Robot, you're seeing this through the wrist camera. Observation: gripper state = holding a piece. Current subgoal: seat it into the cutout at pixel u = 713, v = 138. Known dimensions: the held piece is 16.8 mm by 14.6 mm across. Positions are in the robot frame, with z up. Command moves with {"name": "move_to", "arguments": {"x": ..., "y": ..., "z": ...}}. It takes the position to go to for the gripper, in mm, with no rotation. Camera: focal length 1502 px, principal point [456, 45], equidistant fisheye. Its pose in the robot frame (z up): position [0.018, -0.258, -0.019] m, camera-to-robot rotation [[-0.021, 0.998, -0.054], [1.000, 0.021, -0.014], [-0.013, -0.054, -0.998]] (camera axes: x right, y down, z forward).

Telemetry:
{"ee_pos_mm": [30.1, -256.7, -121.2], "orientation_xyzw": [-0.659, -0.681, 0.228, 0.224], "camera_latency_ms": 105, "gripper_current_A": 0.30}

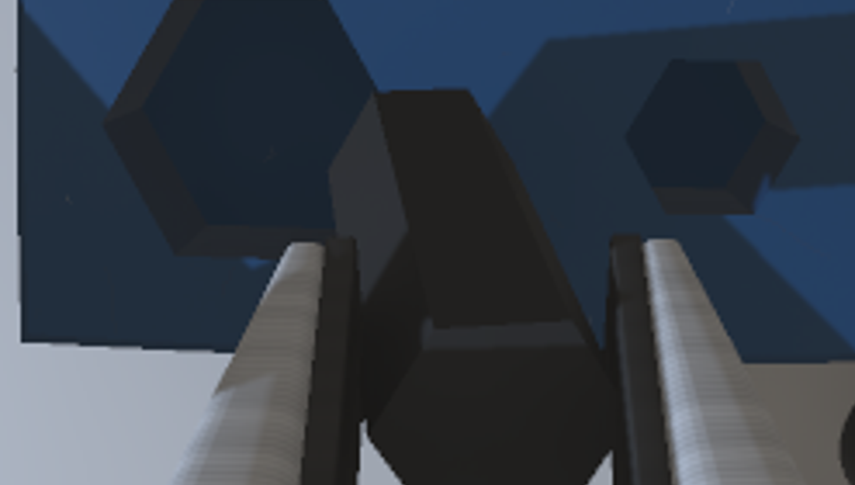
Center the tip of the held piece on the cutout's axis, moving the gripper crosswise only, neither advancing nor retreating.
{"name": "move_to", "arguments": {"x": 28.0, "y": -229.0, "z": -121.0}}
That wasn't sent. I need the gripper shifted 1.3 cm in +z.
{"name": "move_to", "arguments": {"x": 30.1, "y": -256.7, "z": -108.2}}
